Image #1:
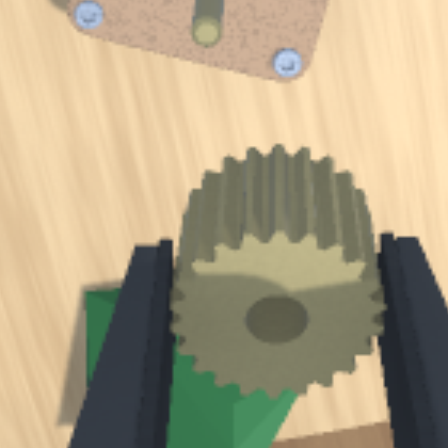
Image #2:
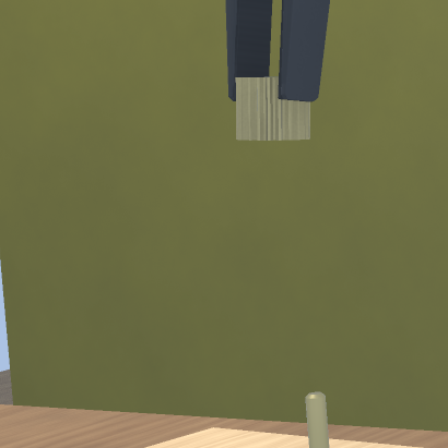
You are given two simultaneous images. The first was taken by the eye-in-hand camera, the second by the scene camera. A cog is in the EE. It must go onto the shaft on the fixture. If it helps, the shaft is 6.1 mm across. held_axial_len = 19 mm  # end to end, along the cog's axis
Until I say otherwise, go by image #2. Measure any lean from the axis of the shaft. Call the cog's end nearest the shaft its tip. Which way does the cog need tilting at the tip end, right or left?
Right
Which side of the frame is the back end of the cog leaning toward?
Right
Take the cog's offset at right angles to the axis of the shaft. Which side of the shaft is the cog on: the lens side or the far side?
the far side
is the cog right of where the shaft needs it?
no
